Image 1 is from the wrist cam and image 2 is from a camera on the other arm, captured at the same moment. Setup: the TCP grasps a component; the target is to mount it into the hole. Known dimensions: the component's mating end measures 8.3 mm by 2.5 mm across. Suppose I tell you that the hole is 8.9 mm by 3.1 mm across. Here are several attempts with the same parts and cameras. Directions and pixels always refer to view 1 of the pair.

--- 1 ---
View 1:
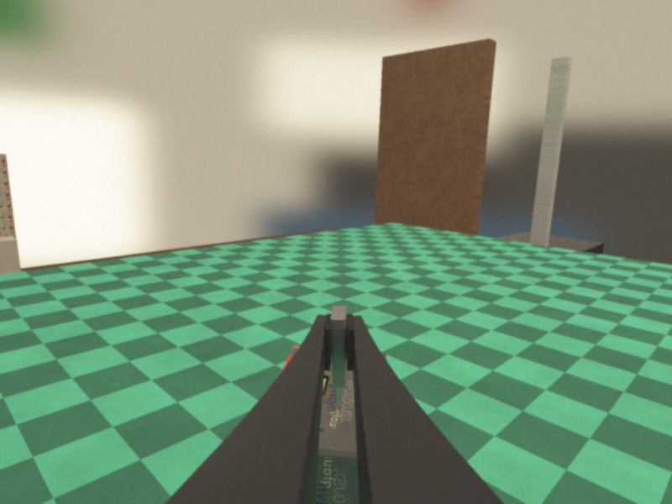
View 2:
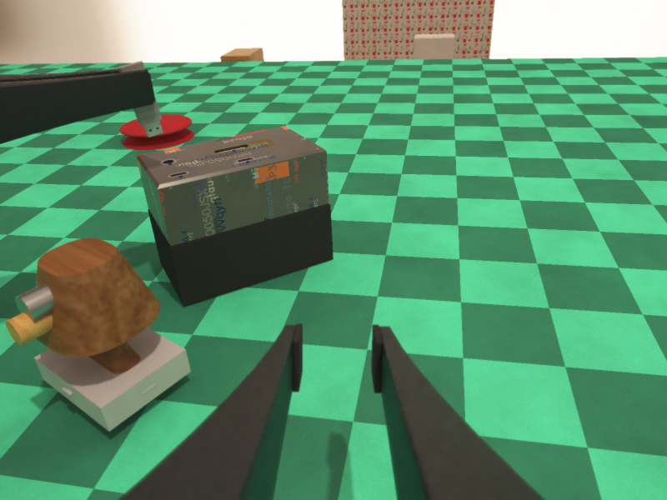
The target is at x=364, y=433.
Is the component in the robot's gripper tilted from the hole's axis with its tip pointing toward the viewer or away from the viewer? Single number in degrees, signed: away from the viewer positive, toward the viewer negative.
7
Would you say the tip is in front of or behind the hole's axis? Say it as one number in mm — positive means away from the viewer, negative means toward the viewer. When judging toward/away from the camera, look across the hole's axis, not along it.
-5
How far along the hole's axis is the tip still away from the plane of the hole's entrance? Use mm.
19 mm

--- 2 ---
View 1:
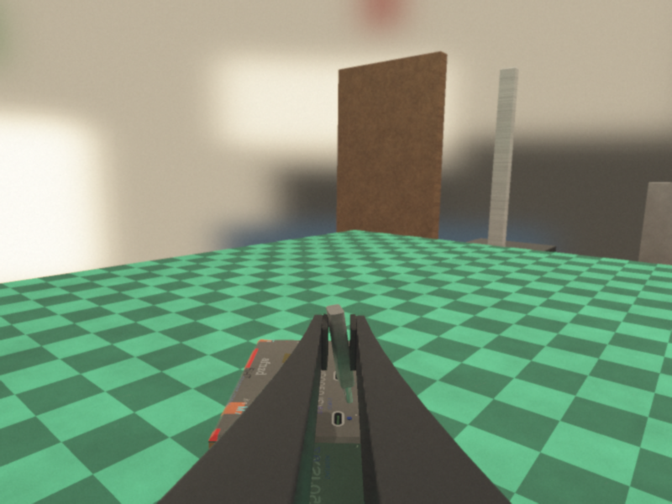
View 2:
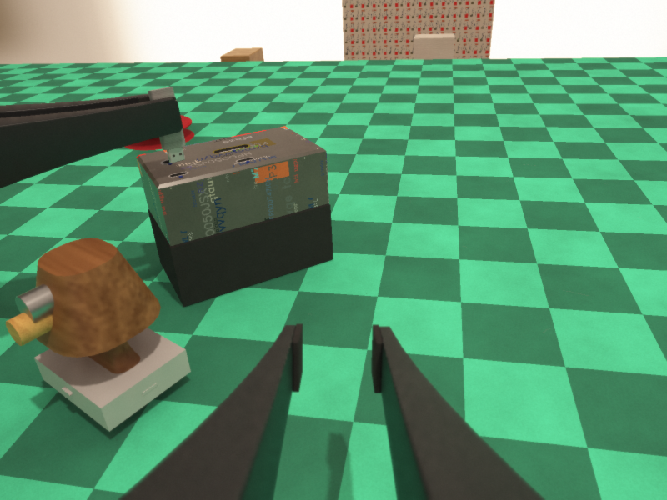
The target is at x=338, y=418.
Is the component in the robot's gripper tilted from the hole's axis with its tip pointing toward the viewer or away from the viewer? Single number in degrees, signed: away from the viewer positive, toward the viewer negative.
1
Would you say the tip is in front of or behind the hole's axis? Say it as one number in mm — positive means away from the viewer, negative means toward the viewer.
0
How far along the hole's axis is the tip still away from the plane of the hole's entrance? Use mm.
8 mm
